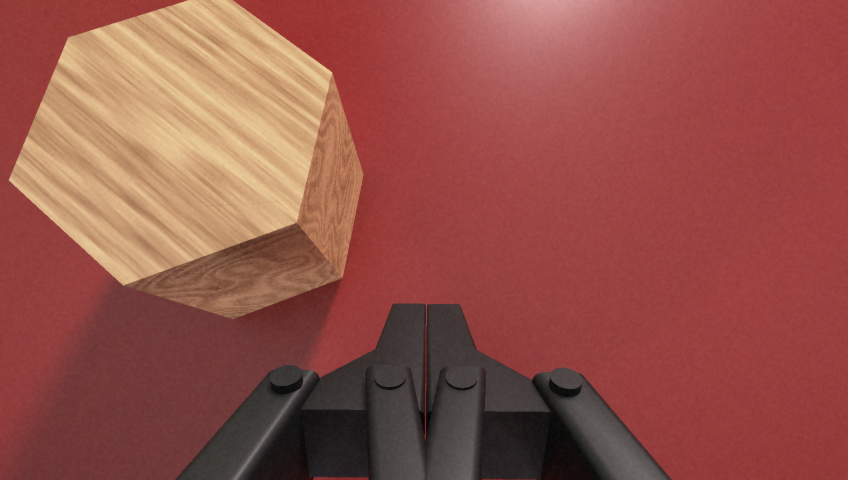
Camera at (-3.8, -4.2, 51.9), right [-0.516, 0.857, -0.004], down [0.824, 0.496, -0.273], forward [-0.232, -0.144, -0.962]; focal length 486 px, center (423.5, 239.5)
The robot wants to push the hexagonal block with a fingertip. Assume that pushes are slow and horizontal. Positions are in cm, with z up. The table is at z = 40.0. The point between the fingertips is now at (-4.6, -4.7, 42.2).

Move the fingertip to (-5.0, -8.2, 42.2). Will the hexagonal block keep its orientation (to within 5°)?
Yes

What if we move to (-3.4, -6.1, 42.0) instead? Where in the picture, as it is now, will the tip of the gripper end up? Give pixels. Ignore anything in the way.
(333, 349)

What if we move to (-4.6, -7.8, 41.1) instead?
(309, 265)

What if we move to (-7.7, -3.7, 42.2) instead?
(543, 227)

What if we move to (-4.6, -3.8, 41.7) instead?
(461, 356)

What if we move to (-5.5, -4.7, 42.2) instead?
(448, 294)

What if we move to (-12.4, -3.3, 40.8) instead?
(626, 103)

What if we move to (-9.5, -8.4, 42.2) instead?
(396, 67)
